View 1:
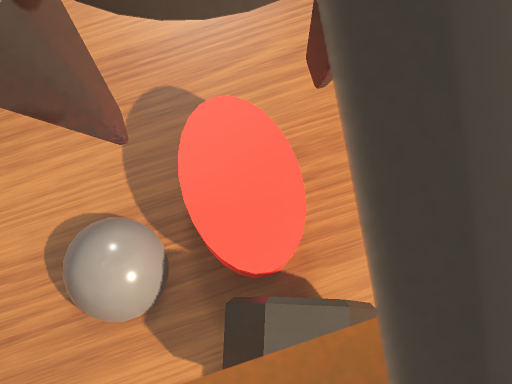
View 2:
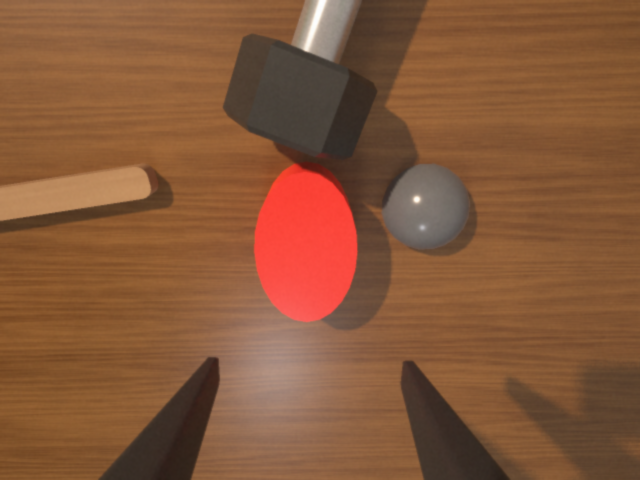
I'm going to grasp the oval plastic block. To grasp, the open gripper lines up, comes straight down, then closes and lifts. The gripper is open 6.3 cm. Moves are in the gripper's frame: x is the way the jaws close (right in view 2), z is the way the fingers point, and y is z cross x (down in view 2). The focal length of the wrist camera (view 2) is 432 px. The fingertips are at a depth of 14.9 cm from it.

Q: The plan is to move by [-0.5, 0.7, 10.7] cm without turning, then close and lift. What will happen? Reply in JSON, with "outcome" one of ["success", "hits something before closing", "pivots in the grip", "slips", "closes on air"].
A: {"outcome": "success"}

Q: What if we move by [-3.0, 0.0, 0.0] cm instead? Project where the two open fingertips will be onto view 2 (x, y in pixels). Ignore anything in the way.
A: [131, 367] and [314, 371]

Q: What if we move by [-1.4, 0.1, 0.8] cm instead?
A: [185, 357] and [358, 360]

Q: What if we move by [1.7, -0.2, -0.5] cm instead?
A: [265, 374] and [453, 378]

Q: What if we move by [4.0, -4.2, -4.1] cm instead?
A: [348, 324] and [625, 329]
